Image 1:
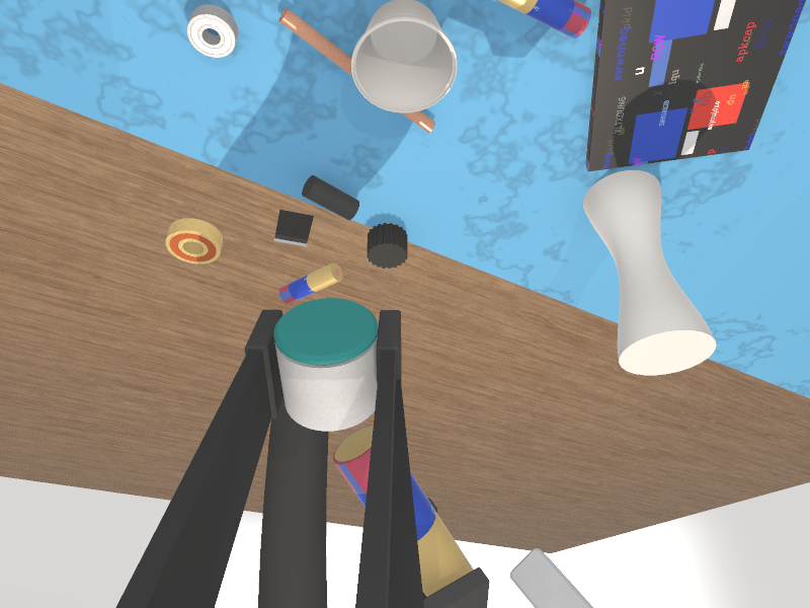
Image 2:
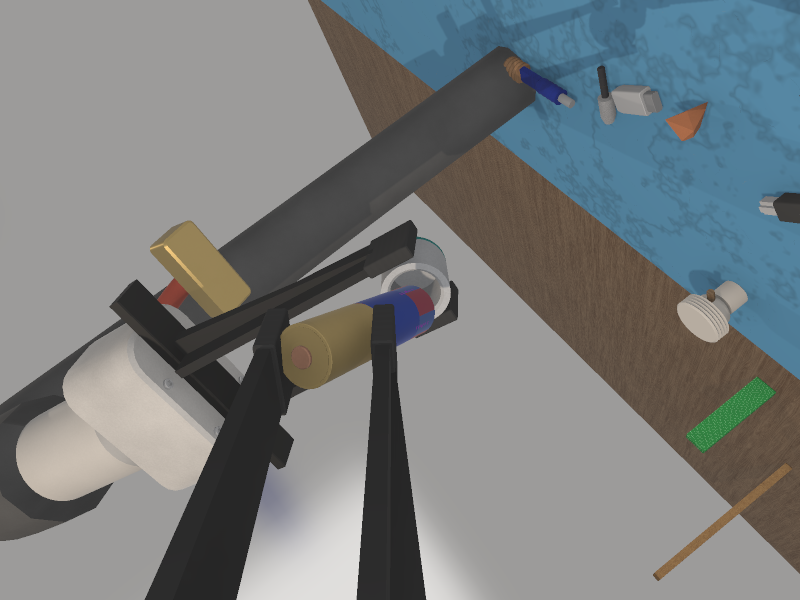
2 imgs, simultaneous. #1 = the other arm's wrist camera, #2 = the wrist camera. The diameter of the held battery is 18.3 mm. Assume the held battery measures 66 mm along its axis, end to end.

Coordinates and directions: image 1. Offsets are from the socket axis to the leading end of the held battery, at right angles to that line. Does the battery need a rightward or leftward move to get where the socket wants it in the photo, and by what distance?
Leftward, 6 mm

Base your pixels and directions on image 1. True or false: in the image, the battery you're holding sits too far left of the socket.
False

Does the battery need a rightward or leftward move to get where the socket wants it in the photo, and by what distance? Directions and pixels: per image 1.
Leftward, 6 mm

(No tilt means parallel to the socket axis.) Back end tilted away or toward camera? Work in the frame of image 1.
toward

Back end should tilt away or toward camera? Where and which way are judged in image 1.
away

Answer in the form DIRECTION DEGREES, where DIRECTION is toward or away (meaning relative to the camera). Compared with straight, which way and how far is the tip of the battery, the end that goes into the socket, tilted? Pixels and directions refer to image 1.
away 21

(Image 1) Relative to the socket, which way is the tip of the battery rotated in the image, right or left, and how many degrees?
Left, 26 degrees

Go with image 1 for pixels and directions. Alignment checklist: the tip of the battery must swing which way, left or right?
right

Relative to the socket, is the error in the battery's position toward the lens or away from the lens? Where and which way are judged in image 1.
Away from the lens

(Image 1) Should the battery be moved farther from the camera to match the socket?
No
